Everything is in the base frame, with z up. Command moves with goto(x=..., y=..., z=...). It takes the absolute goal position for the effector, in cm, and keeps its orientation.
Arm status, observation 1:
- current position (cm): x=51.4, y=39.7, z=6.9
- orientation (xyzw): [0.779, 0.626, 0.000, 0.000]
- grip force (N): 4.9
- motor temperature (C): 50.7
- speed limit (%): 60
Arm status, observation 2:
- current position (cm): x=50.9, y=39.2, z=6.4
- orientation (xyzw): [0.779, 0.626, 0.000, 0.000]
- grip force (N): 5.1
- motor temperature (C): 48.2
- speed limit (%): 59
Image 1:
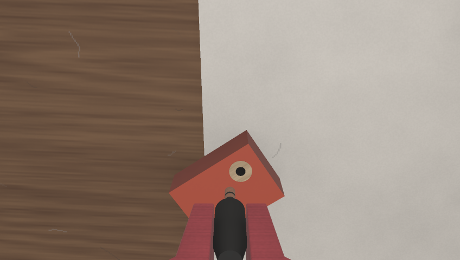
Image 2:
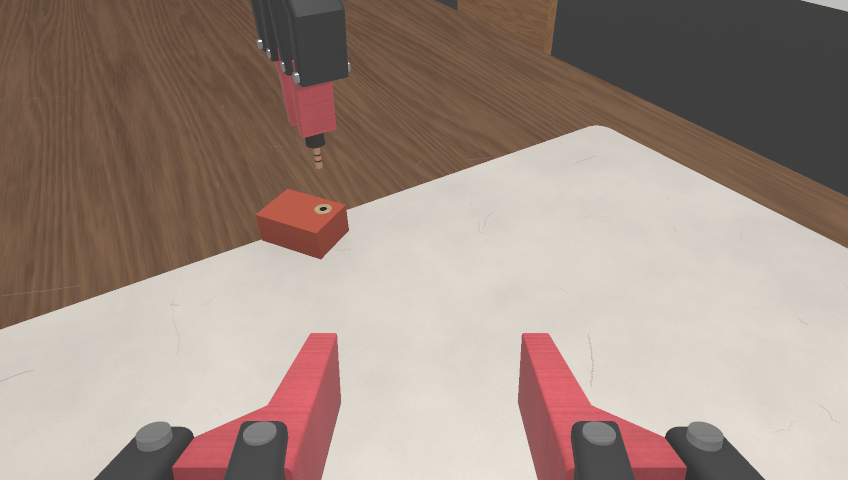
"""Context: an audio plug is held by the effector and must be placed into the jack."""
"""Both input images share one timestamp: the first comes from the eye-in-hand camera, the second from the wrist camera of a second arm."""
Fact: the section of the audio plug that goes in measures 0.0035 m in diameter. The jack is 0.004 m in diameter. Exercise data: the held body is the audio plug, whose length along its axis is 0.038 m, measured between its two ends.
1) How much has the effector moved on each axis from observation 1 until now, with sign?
x=-0.5, y=-0.5, z=-0.5
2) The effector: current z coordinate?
6.4 cm
